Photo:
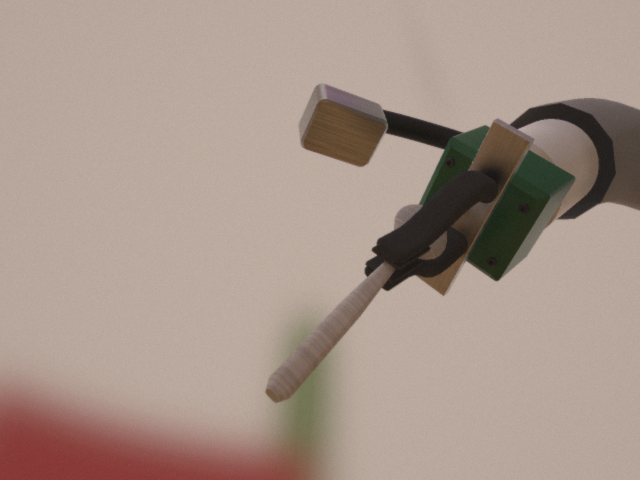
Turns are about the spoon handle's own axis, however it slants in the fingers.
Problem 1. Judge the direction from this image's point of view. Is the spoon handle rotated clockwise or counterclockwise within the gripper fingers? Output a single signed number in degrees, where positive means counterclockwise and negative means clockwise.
-18
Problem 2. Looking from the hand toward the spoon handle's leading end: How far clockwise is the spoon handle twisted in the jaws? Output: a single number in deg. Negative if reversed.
-18
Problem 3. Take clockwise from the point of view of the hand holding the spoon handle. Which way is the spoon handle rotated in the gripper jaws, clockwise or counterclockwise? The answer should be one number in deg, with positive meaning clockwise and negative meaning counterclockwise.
-18
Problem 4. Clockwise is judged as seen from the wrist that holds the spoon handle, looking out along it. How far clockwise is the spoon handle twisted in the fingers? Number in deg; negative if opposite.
-18
